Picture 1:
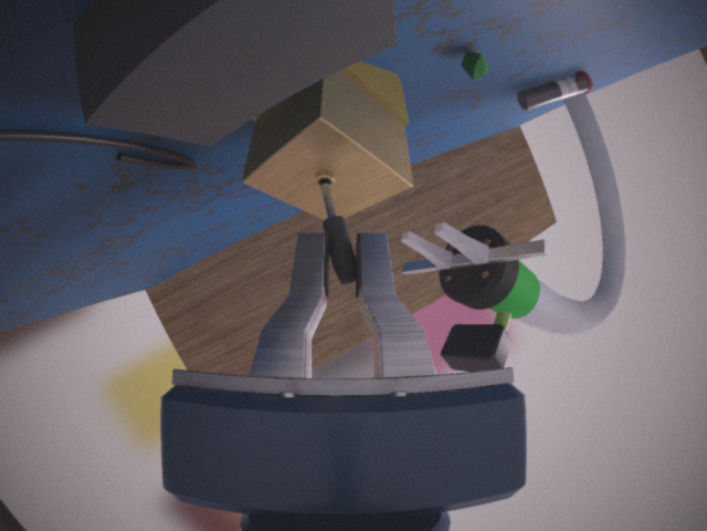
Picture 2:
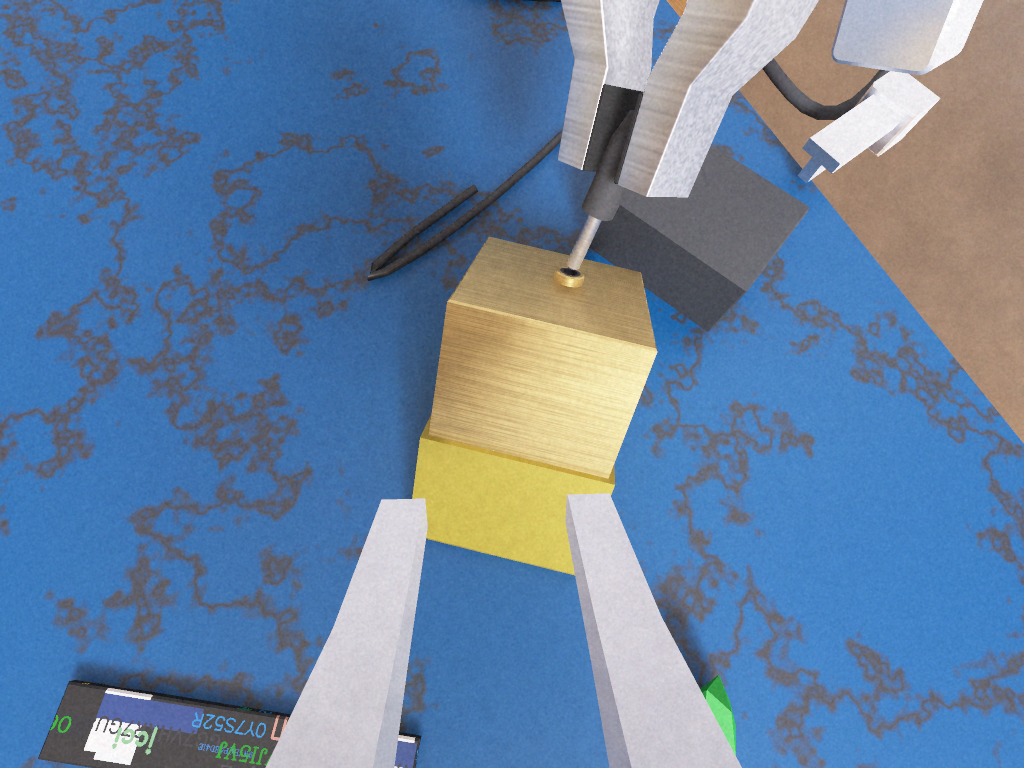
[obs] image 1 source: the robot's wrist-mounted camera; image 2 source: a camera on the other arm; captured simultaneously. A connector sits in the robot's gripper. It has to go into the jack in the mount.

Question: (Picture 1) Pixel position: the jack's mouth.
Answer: (324, 182)
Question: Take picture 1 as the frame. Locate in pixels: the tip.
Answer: (324, 184)
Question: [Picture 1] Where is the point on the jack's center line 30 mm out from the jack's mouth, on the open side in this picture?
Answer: (322, 246)
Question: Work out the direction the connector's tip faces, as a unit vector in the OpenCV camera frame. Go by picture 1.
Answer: [-0.24, -0.92, 0.32]
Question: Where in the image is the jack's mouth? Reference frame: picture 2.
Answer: (570, 272)
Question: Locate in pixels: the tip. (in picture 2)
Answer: (572, 267)
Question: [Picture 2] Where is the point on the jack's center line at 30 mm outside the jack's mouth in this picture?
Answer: (598, 164)
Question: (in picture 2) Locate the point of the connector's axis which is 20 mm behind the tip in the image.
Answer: (600, 204)
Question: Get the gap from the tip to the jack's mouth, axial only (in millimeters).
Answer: 1.5
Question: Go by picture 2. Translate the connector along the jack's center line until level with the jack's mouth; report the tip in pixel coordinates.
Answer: (570, 272)
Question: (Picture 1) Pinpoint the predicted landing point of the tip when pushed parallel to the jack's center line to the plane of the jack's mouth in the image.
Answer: (324, 182)
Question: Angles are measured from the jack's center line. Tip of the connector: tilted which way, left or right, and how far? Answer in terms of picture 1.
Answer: 13° to the left
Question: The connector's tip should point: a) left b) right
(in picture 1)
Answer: b
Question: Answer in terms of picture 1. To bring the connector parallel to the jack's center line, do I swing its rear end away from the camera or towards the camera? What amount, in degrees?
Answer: 0°
